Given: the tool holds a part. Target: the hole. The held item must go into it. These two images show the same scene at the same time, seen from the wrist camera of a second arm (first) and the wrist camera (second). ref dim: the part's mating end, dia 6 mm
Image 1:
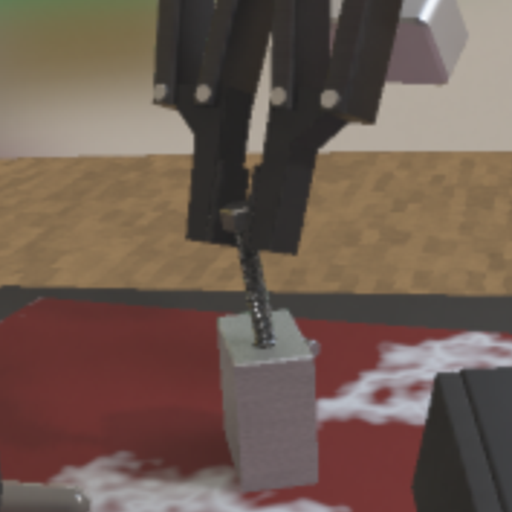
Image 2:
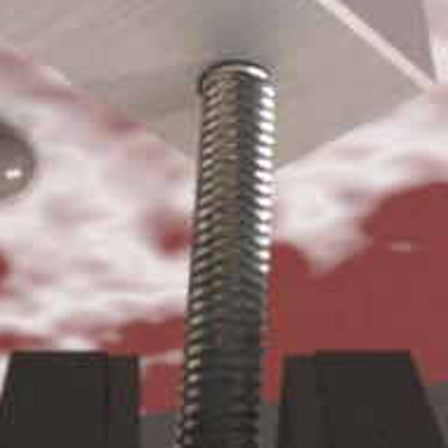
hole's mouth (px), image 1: (263, 344)
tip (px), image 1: (265, 342)
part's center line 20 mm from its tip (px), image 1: (252, 273)
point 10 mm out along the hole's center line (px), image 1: (261, 309)
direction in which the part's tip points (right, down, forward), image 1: [0.21, 0.94, 0.27]
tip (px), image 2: (239, 84)
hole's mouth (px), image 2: (234, 85)
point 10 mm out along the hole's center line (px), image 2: (239, 185)
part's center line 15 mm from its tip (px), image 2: (229, 248)
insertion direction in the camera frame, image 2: [0.00, -0.82, 0.58]
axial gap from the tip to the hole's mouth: 0.5 mm
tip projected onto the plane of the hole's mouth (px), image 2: (239, 80)
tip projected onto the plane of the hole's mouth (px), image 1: (265, 343)
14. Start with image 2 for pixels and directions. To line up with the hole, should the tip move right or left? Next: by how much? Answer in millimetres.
0.4 mm left
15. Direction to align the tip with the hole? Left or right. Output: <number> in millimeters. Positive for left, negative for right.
0.4
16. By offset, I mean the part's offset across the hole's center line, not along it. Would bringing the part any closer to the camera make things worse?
Yes
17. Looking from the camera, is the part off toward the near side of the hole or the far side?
Near side
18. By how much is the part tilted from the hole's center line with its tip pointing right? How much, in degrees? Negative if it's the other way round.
5
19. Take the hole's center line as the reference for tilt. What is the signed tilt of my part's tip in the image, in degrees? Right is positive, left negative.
5°
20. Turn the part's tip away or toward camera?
away
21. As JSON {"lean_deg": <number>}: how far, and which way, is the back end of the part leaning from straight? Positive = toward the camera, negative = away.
{"lean_deg": -4}
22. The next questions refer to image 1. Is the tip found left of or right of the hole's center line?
right
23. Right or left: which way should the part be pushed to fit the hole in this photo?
It should be pushed to the left.
